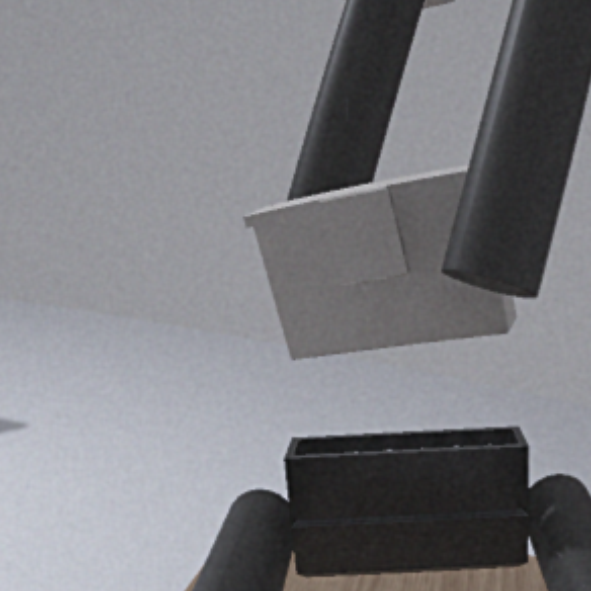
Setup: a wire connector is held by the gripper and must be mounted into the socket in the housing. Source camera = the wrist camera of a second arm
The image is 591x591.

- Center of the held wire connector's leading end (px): (401, 338)
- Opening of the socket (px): (405, 441)
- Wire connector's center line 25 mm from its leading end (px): (365, 194)
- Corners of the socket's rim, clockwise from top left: (298, 439), (512, 428), (519, 444), (293, 455)
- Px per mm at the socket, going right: 5.6
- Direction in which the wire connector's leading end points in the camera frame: [0.23, 0.87, 0.43]
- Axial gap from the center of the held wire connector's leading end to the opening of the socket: 19.3 mm
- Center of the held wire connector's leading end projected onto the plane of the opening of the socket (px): (406, 447)
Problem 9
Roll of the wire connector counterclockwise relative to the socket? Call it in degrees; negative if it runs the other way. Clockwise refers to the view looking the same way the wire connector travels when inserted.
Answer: -19
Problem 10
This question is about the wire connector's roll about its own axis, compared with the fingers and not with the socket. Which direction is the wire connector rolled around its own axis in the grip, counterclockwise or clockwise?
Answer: Counterclockwise
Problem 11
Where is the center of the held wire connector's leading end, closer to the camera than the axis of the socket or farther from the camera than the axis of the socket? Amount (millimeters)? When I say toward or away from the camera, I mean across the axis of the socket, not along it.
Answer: Closer, 3.3 mm
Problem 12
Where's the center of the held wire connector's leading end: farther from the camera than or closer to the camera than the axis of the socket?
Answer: Closer
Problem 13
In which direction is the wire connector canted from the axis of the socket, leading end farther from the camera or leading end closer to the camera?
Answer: Farther
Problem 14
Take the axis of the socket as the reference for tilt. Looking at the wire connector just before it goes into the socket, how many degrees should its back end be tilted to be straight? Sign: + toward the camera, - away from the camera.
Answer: -6°
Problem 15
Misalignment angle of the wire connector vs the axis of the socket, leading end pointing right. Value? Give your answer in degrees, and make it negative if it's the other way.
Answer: 10
